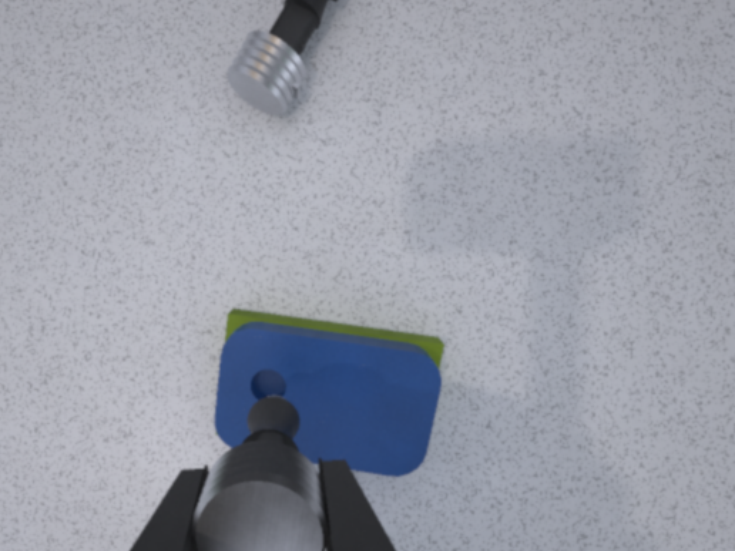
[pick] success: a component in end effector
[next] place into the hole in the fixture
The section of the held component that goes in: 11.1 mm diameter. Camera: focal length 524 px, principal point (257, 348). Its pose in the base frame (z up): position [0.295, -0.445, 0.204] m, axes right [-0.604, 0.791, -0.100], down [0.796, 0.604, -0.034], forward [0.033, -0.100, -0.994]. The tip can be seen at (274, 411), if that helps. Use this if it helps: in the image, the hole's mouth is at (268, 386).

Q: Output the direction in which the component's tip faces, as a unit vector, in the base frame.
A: [-0.20, -0.18, -0.96]

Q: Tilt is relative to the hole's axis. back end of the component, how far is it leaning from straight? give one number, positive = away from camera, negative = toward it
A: -2°

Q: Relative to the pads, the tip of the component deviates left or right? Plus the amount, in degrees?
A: 1 degree right

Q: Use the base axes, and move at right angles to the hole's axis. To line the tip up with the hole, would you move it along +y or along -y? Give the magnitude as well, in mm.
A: 4.2 mm -y

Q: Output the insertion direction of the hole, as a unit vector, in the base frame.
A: [-0.25, -0.14, -0.96]

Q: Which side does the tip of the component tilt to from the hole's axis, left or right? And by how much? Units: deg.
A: 3 degrees left

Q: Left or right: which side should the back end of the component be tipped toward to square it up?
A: Left

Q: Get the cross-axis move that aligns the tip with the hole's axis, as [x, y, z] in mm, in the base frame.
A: [2.0, -4.2, 0.1]
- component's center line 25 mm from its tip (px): (270, 445)
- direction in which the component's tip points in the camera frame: [0.08, -0.24, 0.97]
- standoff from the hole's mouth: 21.5 mm
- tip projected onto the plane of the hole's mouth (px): (281, 389)
